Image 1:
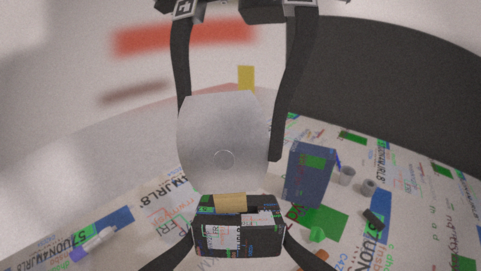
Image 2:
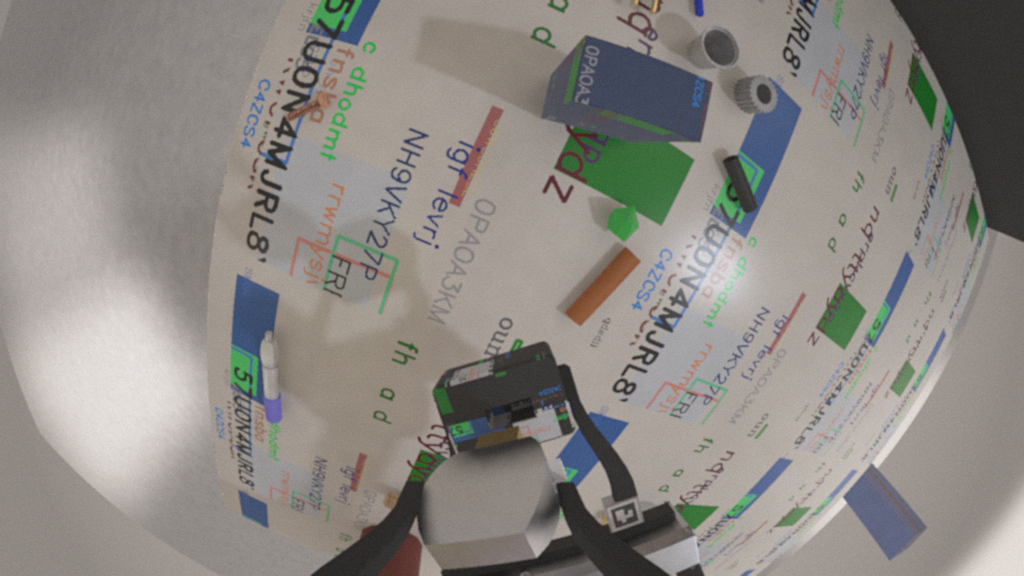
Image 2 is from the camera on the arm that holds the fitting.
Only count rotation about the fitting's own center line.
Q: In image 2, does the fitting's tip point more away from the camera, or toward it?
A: away

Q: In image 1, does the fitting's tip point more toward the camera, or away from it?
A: away

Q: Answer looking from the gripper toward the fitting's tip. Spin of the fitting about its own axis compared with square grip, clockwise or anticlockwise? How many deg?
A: 21° anticlockwise
